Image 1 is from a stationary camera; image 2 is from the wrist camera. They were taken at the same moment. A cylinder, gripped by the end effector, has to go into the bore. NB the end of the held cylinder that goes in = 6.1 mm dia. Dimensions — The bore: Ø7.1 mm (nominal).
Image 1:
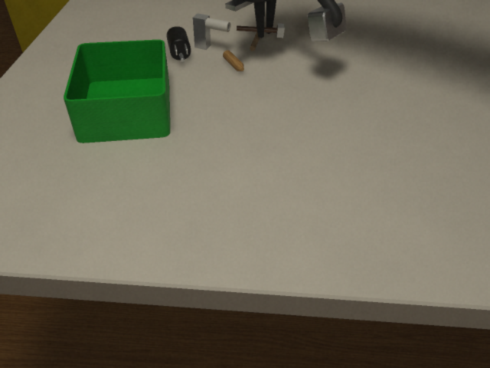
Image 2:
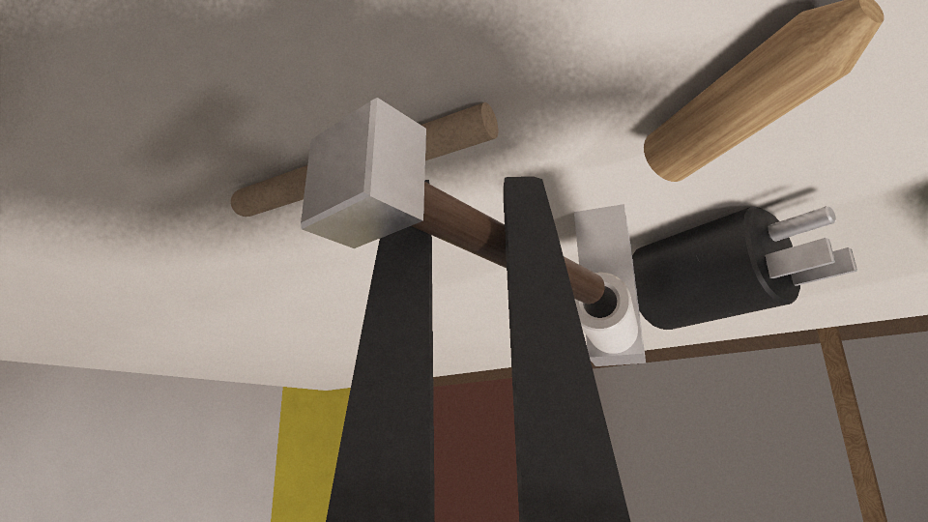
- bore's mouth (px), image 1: x=228, y=26
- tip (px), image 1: x=236, y=28
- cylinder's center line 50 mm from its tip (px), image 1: x=276, y=30
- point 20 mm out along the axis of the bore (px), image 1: x=243, y=29
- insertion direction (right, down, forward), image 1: [-0.93, -0.27, 0.26]
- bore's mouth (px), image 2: x=599, y=300
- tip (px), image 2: x=590, y=288
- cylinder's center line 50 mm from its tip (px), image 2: x=398, y=194
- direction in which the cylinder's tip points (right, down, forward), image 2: [0.66, 0.28, 0.70]
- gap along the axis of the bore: 10.1 mm
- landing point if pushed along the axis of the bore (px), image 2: x=596, y=301
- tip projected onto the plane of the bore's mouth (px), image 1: x=229, y=26
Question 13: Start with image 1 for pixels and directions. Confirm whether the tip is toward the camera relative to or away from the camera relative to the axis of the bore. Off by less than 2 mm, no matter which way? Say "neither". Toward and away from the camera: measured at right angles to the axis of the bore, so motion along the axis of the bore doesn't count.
neither
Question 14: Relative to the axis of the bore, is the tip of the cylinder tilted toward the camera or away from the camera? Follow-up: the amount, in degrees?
toward, 20.4°
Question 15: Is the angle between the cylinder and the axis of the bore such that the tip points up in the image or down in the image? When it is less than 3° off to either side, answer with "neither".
down
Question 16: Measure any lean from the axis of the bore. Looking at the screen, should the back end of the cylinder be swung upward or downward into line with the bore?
downward
